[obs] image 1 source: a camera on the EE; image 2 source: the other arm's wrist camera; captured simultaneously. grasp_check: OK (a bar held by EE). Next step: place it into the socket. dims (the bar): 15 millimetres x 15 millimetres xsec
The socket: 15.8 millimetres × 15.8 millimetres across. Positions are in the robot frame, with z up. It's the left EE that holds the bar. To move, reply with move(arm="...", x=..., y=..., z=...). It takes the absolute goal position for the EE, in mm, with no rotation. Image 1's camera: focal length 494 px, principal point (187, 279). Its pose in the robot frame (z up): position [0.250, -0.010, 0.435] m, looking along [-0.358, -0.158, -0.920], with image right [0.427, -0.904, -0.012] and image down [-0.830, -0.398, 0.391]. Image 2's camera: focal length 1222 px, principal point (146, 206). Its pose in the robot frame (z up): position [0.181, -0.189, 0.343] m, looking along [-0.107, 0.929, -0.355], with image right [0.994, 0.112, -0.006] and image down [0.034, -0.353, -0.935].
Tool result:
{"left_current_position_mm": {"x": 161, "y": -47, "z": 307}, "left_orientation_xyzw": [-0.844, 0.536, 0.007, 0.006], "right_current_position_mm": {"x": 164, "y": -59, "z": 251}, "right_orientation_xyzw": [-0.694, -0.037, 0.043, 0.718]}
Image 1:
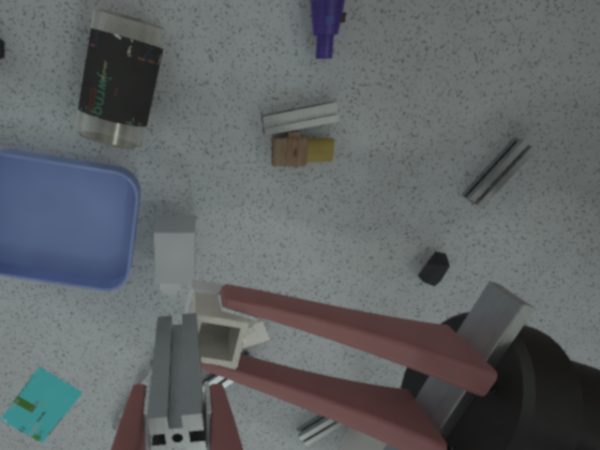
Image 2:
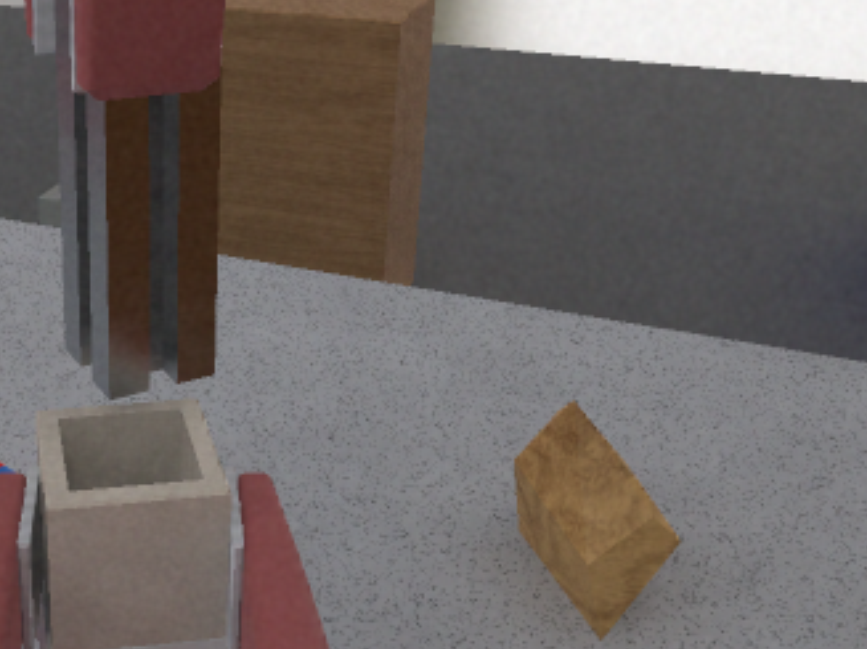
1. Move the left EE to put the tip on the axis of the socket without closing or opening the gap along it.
move(arm="left", x=162, y=-63, z=307)
